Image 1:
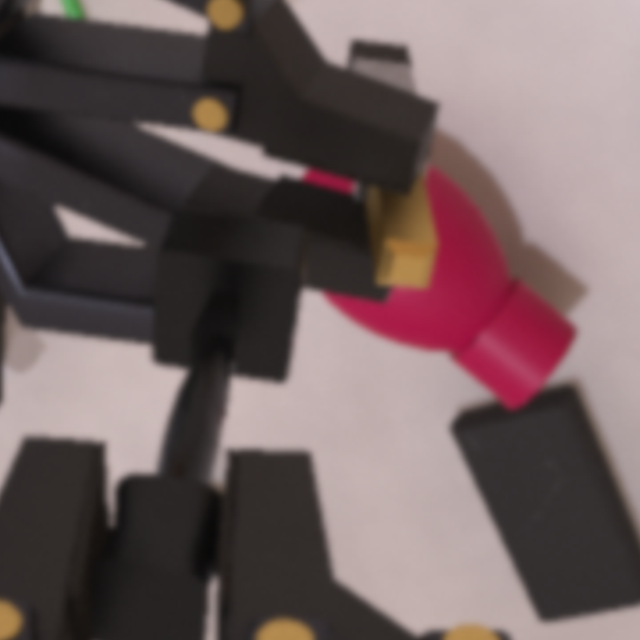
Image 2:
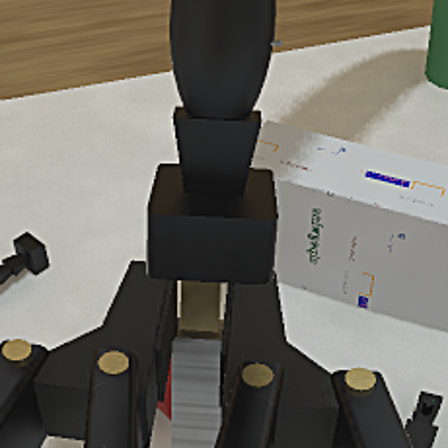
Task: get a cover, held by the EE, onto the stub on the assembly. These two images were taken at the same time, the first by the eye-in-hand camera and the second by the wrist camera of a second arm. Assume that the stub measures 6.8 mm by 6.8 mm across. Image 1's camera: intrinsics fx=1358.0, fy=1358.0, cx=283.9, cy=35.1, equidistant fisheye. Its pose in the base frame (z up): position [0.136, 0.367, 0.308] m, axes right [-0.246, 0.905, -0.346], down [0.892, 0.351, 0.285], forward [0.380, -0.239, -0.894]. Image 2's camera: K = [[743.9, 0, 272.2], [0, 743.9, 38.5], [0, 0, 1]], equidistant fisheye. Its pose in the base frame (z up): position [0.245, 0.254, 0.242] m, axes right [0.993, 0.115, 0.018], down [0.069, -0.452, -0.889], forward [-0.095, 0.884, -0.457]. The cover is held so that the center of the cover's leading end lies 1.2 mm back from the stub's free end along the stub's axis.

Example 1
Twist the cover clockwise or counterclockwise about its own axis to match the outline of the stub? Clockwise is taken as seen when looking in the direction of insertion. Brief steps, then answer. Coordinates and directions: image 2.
Across its leading end, its midline runs from (151, 249) to (270, 255)
Matched to the stub, that would run from (152, 247) to (270, 256)
So it's rolled about 2° counterclockwise
So: Clockwise

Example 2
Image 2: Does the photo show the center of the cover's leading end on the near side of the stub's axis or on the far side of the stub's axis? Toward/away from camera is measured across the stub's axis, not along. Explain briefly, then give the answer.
Image 2: leading end at (211, 252), stub at (204, 210)
Image 1: leading end at (235, 274), stub at (407, 270)
Let g be the gap along the axis, d the offset away from image 2's camera, and s the offset to the right in image 2
s ≈ 1.3 mm
In image 2 it looks -6.2 mm out along the axis: 0.94 g + 0.33 d = -6.2
In image 1 it looks -21.5 mm across the axis (right is positive): 0.97 d - 0.25 s = -21.5
Solving: g = 1.1 mm, d = -21.8 mm
So: Near side

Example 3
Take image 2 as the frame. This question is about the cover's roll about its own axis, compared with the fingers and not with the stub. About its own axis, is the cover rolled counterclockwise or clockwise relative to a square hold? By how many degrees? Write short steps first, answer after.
Across its leading end, its midline runs from (151, 249) to (270, 255)
Square in the fingers, that would run from (151, 250) to (270, 253)
So it's rolled about 3° clockwise
So: Clockwise, 3 degrees

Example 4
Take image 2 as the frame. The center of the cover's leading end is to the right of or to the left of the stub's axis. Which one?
Right

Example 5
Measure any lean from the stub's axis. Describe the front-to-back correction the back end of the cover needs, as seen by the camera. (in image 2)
Leaning away from the camera

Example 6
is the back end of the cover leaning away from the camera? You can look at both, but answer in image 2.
no
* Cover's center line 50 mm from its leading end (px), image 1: (163, 548)
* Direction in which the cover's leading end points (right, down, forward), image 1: [0.11, -0.39, 0.92]
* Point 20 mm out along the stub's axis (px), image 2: (209, 97)
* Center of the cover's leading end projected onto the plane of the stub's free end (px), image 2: (210, 259)
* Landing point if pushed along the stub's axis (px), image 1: (235, 269)

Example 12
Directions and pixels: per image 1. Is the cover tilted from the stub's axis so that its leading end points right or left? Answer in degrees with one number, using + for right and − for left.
7

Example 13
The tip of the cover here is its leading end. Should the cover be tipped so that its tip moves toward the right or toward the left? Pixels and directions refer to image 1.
Its tip should move toward the left.

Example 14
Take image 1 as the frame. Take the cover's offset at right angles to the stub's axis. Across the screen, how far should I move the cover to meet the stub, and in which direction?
21.8 mm to the right

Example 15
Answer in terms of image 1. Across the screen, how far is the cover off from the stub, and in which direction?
21.8 mm to the left
